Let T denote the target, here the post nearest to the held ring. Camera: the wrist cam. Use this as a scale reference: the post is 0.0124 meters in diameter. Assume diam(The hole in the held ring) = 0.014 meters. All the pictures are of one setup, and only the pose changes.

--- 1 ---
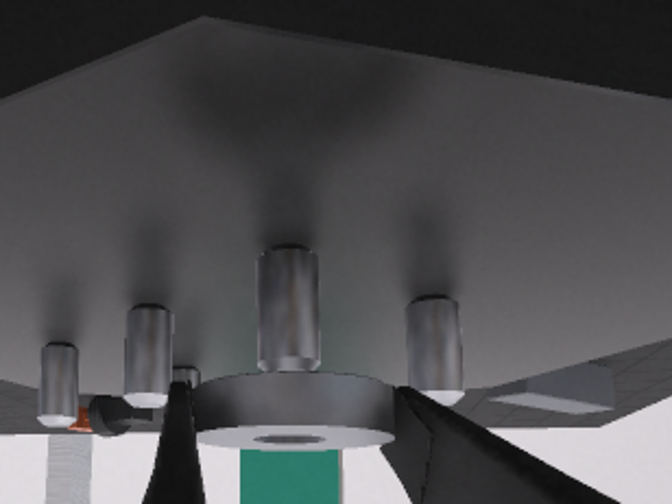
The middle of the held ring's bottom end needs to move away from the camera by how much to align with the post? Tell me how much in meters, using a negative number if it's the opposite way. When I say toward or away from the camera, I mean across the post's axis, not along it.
0.0000
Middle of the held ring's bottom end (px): (289,392)
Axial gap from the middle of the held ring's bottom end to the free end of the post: 0.0037 m

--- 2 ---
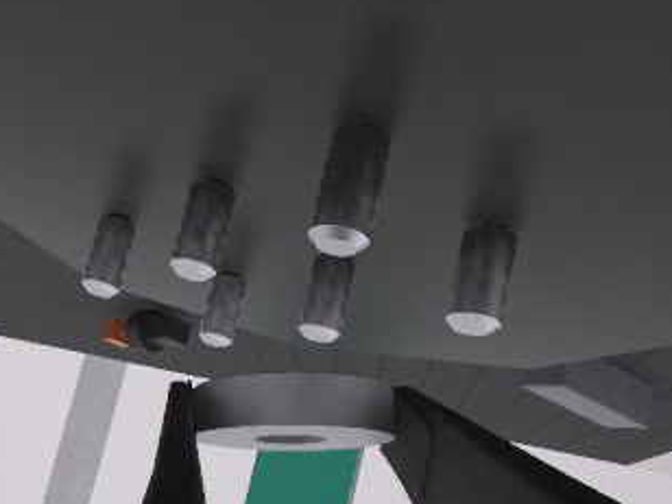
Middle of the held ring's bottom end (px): (289,392)
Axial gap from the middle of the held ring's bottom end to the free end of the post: 0.0314 m

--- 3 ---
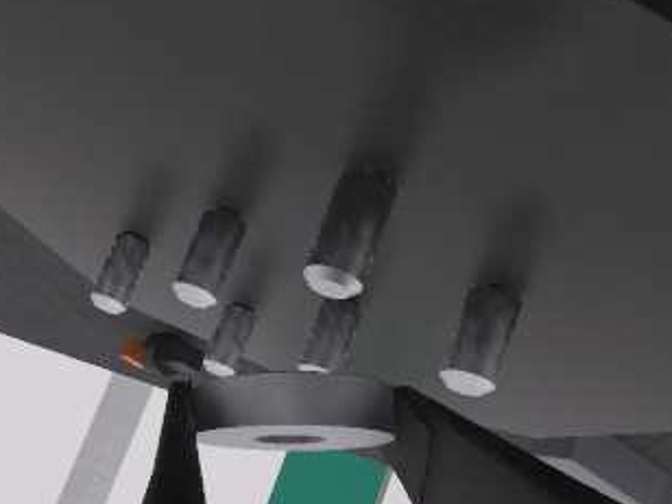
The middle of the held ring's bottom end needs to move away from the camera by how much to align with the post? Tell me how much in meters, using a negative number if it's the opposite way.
0.0000
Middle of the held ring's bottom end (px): (289,392)
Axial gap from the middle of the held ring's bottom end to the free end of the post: 0.0230 m

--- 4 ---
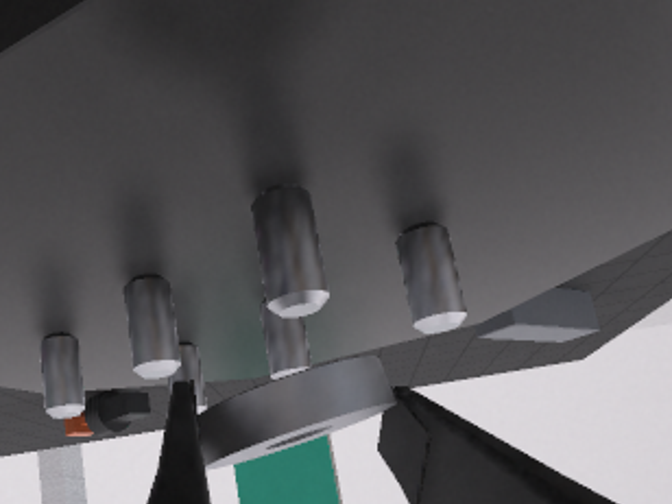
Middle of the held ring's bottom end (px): (281,393)
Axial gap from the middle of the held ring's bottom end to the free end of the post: 0.0160 m

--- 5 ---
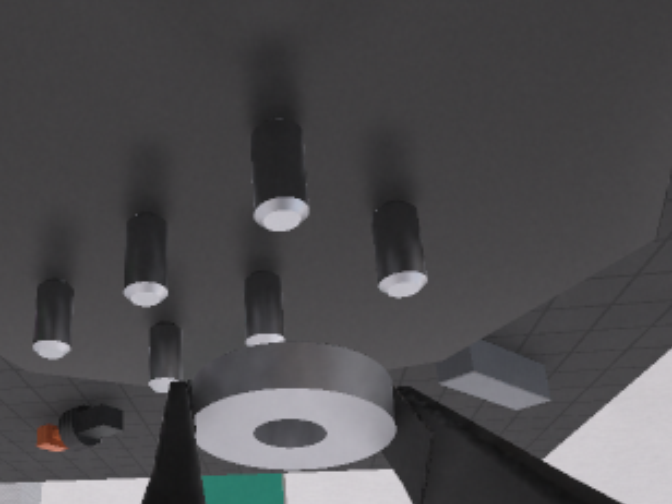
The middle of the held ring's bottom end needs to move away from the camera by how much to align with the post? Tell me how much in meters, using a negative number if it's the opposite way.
0.0056
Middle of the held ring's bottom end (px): (289,390)
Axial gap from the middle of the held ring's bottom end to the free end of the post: 0.0436 m

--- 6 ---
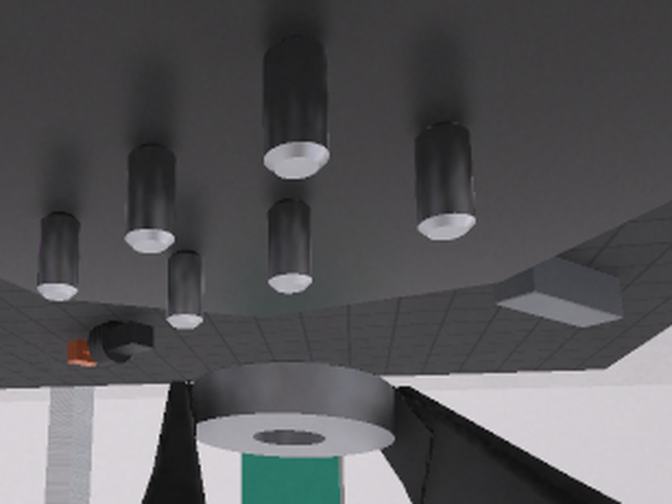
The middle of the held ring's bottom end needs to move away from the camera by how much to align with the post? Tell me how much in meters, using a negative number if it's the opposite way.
-0.0120
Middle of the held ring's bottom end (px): (289,391)
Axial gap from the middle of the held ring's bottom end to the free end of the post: 0.0415 m

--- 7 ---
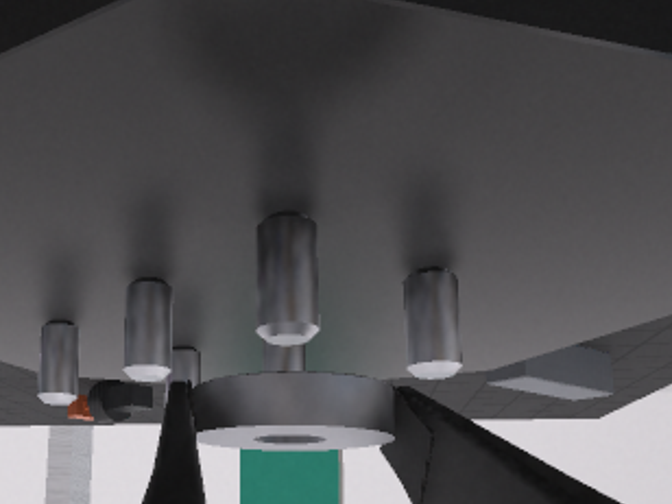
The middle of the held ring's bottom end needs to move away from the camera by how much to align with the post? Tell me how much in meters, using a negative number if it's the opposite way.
-0.0003
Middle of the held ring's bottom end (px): (289,392)
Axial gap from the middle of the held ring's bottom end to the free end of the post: 0.0106 m

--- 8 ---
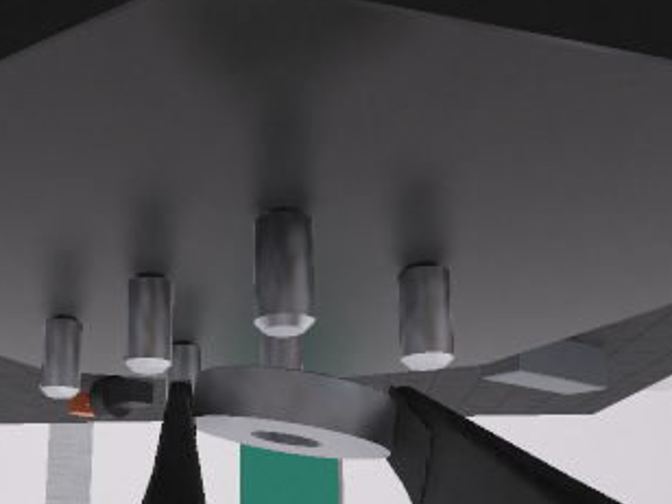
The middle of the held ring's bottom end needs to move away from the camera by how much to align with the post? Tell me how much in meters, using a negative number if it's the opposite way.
0.0041
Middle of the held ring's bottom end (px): (292,392)
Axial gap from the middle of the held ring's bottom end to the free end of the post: 0.0137 m
